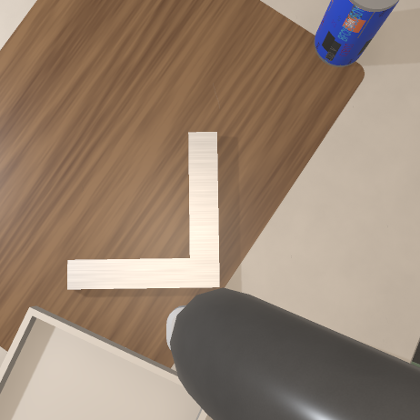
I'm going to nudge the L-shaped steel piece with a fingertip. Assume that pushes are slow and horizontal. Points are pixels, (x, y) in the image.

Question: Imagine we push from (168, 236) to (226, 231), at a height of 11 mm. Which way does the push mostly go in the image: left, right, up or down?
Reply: right

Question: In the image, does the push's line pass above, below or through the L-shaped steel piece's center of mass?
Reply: Through it

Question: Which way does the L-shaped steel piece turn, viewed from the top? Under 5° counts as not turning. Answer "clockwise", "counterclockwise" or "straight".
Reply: straight
